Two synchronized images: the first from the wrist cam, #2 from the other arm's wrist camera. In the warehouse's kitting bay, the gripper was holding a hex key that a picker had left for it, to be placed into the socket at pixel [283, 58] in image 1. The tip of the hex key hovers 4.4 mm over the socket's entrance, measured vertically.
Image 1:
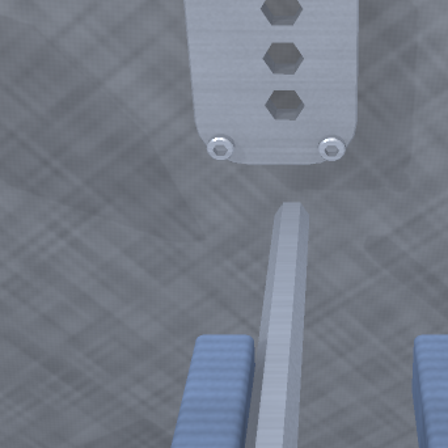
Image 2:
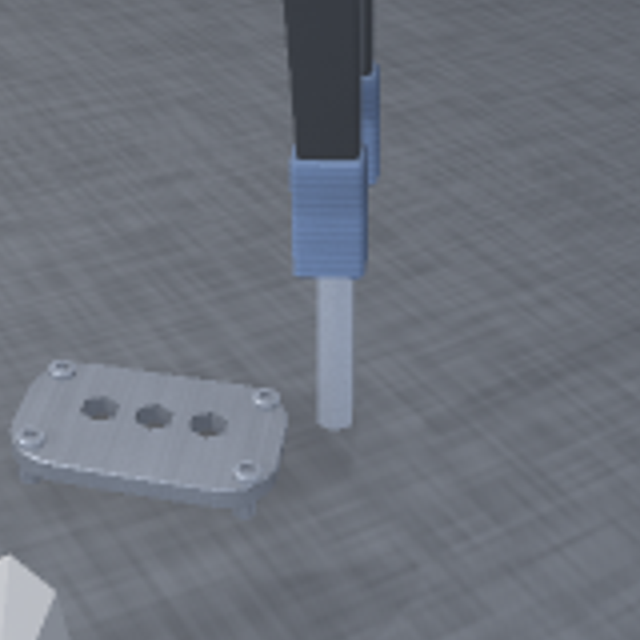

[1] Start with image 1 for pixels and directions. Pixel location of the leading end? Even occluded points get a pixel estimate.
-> (292, 214)
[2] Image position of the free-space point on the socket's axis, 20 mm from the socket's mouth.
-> (275, 112)
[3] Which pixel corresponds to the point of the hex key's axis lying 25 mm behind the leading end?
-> (284, 294)
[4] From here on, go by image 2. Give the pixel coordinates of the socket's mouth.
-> (154, 416)
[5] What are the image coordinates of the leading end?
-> (335, 421)
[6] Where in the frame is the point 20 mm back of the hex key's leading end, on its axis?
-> (335, 337)
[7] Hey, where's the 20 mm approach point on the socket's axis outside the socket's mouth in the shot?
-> (157, 337)
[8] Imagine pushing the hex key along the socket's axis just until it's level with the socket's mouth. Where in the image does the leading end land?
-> (333, 437)
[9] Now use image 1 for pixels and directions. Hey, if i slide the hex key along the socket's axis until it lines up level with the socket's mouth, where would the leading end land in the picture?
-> (293, 200)
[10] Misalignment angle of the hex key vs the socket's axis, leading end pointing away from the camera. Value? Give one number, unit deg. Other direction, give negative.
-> +6
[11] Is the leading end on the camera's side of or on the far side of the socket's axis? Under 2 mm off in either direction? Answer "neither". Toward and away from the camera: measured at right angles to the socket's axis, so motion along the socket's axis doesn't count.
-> Far side
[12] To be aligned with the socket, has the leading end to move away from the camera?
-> No
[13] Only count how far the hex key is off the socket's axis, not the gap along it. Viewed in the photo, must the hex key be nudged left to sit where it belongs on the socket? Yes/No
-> Yes
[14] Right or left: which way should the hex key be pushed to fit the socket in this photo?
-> It should be pushed to the left.
